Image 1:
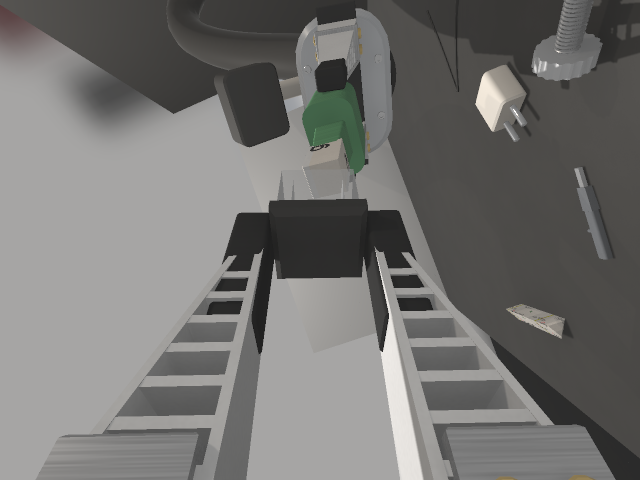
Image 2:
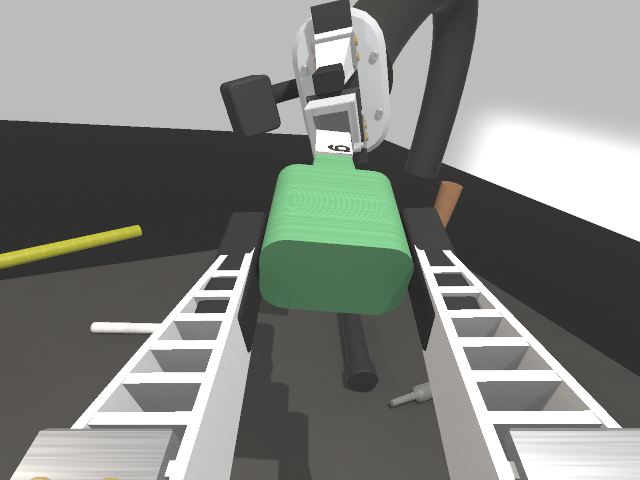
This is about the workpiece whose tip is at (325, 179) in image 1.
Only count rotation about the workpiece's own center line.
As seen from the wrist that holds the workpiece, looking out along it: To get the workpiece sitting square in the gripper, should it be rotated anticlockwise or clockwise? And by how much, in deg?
anticlockwise, 7.8°

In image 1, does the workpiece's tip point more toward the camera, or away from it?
toward
